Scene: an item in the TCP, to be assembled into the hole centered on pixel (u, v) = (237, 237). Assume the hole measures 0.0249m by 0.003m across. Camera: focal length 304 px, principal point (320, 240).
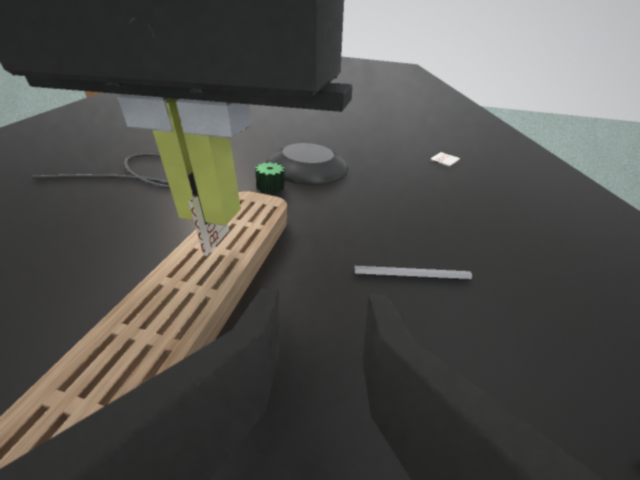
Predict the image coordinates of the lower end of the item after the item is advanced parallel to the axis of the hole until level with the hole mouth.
(219, 256)
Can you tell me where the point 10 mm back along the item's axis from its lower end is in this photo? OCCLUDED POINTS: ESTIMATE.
(213, 227)
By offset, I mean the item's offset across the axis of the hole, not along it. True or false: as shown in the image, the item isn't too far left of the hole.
False
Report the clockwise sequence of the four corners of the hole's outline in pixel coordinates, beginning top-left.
(244, 226), (248, 227), (230, 249), (225, 248)
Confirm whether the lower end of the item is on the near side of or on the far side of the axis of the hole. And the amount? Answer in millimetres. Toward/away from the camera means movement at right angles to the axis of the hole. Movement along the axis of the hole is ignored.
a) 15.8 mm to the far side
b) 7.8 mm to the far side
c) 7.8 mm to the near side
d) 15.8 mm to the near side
d
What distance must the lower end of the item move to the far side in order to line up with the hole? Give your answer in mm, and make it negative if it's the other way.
15.8
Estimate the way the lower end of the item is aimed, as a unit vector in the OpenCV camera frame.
[-0.02, 0.81, 0.59]
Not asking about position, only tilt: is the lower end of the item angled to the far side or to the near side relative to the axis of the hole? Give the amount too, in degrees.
near side, 2°
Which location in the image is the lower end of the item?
(216, 242)
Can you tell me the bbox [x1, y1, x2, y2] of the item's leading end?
[203, 230, 229, 256]
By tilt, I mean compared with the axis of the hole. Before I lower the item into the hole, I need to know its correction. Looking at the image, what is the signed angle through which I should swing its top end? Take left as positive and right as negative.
-3°
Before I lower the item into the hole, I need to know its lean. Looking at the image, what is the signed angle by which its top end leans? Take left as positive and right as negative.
3°
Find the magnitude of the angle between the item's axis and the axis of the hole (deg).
4°
